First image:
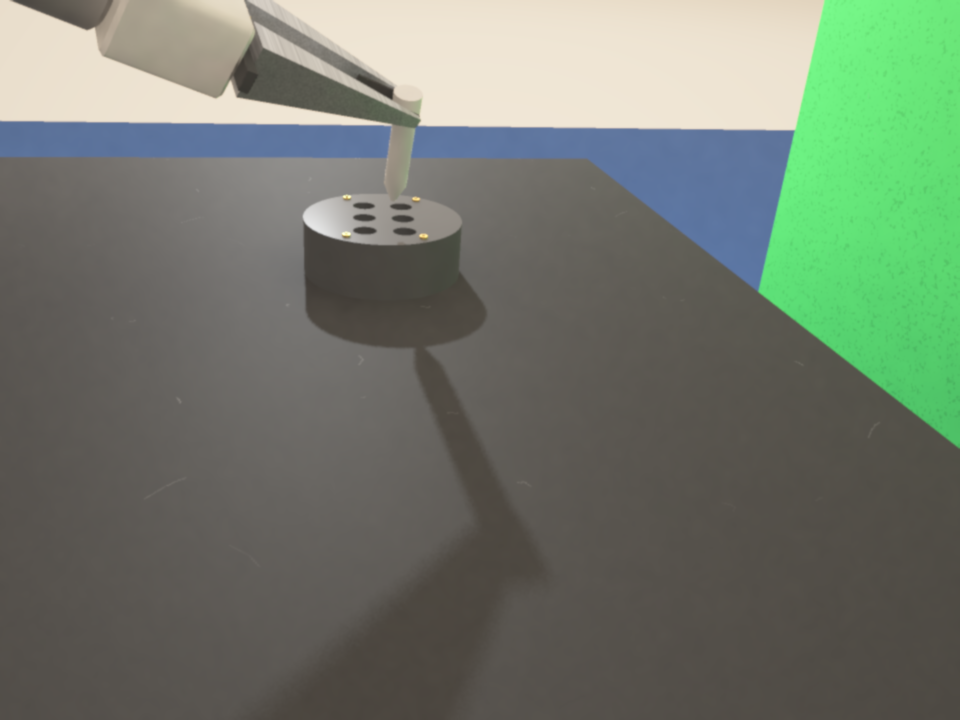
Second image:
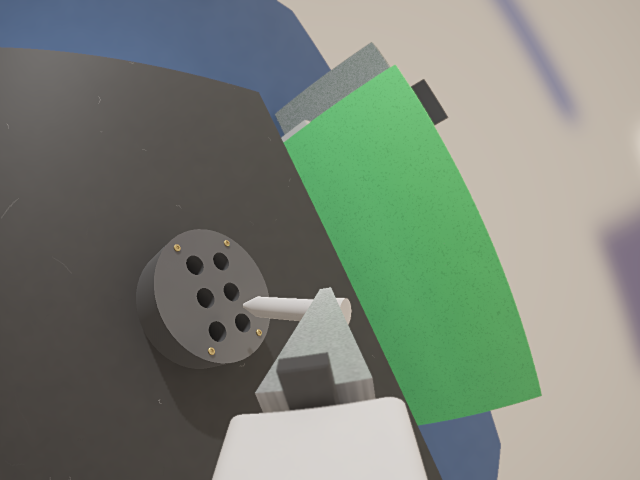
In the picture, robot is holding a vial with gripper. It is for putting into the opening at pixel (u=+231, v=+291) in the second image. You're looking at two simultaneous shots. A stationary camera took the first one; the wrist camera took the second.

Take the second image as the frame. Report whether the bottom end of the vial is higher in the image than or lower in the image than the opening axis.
Lower
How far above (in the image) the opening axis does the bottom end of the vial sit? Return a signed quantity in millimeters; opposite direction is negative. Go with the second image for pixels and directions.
-14.0
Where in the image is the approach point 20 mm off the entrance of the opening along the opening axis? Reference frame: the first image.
(403,191)
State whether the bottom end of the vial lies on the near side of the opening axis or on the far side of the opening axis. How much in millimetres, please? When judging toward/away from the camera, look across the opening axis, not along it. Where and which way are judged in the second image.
Near side, 10.1 mm
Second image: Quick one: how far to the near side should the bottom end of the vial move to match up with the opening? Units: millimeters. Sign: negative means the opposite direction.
-10.1
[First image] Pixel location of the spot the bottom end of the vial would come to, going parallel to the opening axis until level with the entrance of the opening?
(392,225)
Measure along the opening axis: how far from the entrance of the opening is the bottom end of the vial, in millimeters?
18.4 mm
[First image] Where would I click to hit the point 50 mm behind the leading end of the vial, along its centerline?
(401,137)
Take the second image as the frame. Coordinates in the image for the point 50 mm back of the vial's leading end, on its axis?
(300,310)
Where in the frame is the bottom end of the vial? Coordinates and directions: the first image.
(392,199)
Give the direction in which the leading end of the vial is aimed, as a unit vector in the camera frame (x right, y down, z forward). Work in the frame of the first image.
[-0.18, 0.67, 0.72]
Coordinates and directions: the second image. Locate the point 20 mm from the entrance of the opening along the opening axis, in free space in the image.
(246,284)
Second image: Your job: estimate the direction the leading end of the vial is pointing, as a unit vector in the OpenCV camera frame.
[-0.88, 0.05, 0.47]
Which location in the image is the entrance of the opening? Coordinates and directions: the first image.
(402,218)
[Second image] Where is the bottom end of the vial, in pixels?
(244,305)
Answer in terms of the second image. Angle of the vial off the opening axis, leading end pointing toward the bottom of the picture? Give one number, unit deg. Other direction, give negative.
-21
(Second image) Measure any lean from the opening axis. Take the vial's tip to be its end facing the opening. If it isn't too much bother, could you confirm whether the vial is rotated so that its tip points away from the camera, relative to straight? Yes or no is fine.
No
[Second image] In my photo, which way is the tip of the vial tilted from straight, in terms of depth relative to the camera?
Toward the camera
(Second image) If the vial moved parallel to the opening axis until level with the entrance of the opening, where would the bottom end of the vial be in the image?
(230,311)
